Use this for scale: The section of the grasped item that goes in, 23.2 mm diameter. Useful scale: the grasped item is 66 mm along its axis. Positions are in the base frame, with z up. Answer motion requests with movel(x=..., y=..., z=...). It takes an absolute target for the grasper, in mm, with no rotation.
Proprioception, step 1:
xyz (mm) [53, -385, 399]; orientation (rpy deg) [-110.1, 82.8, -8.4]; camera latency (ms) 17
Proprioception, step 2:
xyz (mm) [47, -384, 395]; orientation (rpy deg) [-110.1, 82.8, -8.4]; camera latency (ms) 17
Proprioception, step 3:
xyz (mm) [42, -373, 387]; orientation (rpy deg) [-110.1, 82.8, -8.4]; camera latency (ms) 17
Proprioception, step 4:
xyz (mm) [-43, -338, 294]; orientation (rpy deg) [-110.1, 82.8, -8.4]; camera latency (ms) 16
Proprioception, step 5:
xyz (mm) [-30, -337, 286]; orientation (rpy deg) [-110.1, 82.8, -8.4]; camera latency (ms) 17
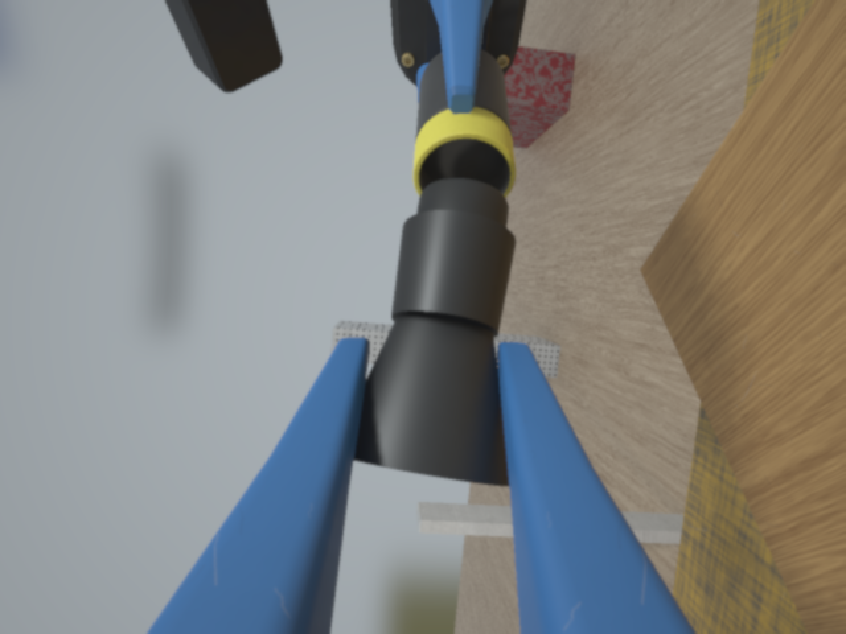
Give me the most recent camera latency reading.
17 ms
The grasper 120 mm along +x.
movel(x=90, y=-337, z=286)
